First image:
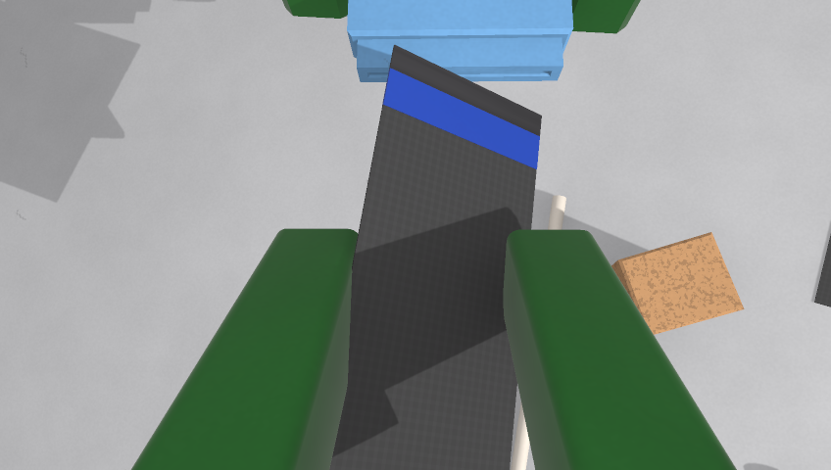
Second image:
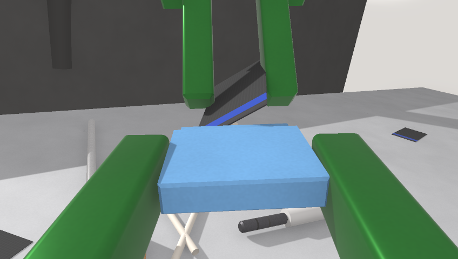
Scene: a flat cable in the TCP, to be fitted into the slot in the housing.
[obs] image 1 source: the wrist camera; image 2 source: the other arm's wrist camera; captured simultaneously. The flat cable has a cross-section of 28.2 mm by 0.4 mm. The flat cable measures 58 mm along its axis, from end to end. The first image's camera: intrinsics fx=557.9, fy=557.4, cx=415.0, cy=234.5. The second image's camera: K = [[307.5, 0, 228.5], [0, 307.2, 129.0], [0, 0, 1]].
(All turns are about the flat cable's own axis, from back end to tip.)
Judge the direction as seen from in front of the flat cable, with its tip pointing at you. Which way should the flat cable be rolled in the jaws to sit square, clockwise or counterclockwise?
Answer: Clockwise
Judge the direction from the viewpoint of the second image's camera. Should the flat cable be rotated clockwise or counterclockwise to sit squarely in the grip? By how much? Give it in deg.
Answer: Clockwise, 31°
